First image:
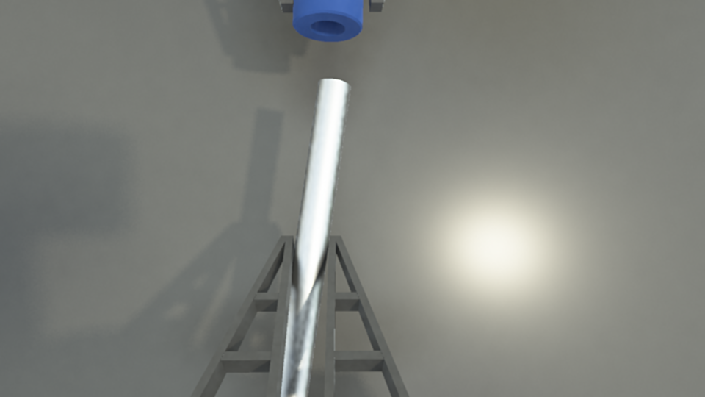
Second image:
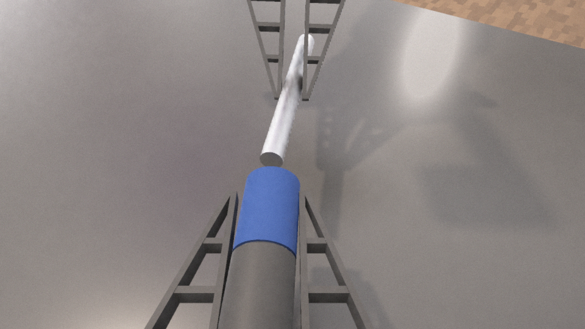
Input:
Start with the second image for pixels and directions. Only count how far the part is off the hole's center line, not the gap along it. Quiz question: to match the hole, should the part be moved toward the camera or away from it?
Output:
Toward it
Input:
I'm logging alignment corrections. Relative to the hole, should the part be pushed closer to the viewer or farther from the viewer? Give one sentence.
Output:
It should be pushed closer to the viewer.
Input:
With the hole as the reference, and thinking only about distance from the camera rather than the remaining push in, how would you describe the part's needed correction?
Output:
Closer to the camera
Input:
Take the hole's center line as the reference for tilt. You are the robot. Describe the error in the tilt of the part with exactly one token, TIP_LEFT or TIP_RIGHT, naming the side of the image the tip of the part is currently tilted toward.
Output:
TIP_LEFT
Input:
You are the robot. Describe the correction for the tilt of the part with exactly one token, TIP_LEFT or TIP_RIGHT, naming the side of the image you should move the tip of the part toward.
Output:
TIP_RIGHT
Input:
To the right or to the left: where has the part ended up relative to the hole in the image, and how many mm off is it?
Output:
To the left, 1 mm
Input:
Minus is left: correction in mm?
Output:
1 mm
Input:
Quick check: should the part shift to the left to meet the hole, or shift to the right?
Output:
It should shift to the right.
